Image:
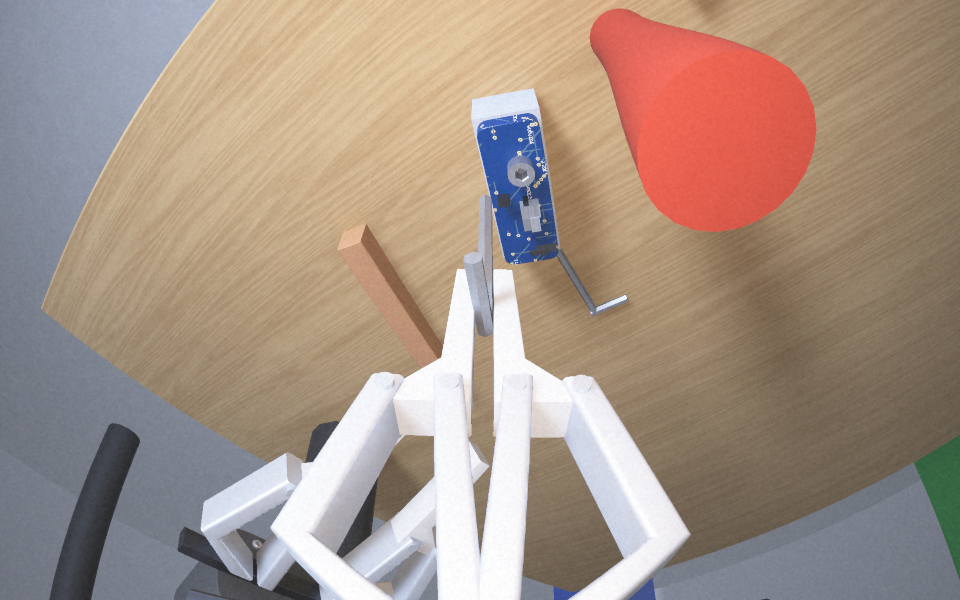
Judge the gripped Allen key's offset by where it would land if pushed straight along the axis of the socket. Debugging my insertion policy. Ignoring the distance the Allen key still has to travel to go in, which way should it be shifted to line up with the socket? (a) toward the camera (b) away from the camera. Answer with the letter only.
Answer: b

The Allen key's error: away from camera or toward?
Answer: Toward the camera.

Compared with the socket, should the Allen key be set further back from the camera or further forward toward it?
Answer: Further back

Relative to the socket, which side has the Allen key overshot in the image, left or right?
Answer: Left

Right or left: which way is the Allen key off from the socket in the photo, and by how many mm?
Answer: Left, 16 mm

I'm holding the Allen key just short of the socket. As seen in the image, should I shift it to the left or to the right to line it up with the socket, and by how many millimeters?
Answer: To the right, 16 mm
